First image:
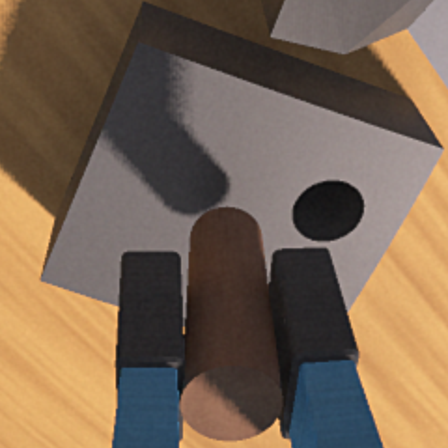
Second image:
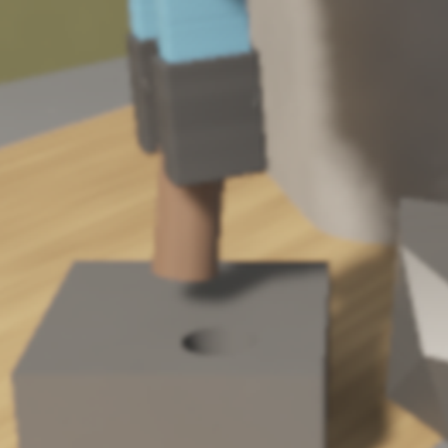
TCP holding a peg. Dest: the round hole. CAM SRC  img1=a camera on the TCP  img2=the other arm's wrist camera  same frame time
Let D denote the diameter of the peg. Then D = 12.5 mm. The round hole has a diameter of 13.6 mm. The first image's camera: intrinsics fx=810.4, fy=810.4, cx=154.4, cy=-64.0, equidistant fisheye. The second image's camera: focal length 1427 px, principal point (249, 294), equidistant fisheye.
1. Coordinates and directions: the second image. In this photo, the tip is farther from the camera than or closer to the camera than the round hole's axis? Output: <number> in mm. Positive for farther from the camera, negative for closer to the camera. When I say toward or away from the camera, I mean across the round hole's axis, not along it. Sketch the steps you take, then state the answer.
The second image: tip at (185, 271), round hole at (218, 341)
The first image: tip at (225, 238), round hole at (328, 211)
Let g be the gap along the axis, d the offset away from the second image's camera, and s the offset to the right in the second image
s ≈ -5.5 mm
In the second image it looks 13.3 mm out along the axis: 0.92 g + 0.38 d = 13.3
In the first image it looks -18.2 mm across the axis (right is positive): -0.82 d + 0.57 s = -18.2
Solving: g = 6.9 mm, d = 18.4 mm
Final answer: 18.4

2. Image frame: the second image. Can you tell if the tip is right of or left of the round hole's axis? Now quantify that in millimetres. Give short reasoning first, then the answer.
Tip at (185, 271), round hole at (218, 341)
Gap along the axis ≈ 6.9 mm
Pushed straight in, it lands at (186, 305)
Its miss has a component of 30.3 px left
Scale that way ≈ 5.47 px/mm
Offset = 30.3 / 5.47 = 5.5 mm
Final answer: 5.5 mm left

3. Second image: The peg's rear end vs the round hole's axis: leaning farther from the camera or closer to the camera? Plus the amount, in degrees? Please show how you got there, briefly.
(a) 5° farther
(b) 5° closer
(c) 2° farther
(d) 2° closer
If it were straight, the peg would be seen about 70° from end-on
It's seen about 75° from end-on
Its rear end leans 75 - 70 = 5° farther from the camera, so its tip points closer to the camera
Final answer: a
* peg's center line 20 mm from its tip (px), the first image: (228, 297)
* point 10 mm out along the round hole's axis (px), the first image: (338, 241)
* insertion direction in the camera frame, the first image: [0.02, -0.22, 0.97]
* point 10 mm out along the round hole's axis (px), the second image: (216, 288)
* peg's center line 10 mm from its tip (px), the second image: (188, 219)
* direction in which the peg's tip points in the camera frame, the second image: [-0.08, 0.96, 0.28]
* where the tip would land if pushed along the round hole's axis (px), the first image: (223, 217)

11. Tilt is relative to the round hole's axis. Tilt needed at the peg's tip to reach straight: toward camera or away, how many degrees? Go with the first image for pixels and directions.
Toward, 7°
